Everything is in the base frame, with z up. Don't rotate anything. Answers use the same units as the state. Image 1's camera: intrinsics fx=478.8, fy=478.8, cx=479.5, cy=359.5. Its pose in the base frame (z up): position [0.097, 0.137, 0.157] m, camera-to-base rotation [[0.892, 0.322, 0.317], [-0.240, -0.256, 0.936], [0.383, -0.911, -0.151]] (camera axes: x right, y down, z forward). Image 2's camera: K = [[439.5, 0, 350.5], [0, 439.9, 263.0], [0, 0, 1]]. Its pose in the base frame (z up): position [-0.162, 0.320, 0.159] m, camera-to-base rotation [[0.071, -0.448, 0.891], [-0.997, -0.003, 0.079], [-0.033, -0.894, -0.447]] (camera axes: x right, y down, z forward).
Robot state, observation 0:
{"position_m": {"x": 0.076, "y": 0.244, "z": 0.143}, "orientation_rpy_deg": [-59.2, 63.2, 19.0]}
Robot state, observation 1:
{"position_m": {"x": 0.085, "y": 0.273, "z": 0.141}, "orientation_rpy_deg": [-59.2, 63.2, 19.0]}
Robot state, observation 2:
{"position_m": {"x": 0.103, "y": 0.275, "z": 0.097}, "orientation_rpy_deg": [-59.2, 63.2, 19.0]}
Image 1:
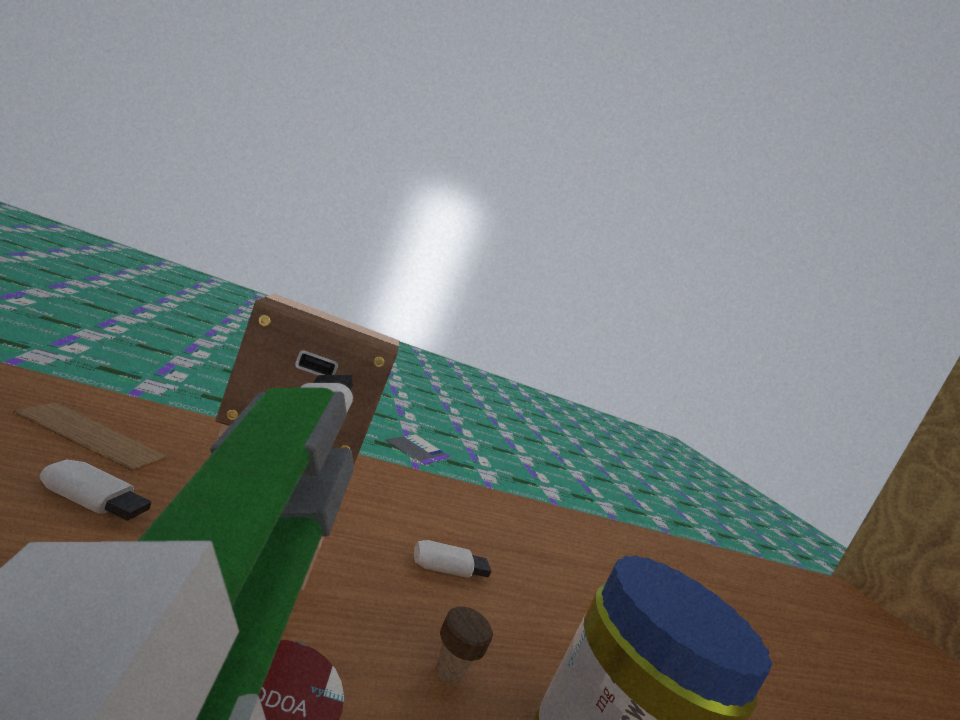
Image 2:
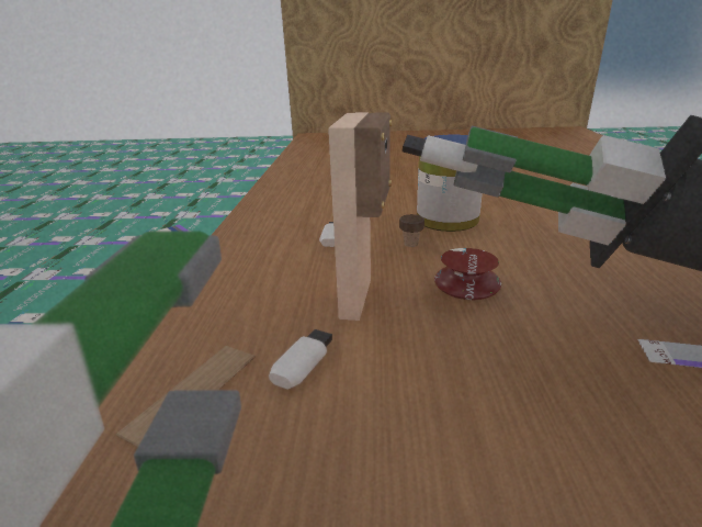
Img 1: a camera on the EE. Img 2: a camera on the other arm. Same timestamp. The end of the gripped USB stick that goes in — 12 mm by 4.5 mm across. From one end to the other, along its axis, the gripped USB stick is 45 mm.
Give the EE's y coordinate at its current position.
0.275

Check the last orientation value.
[-59.2, 63.2, 19.0]
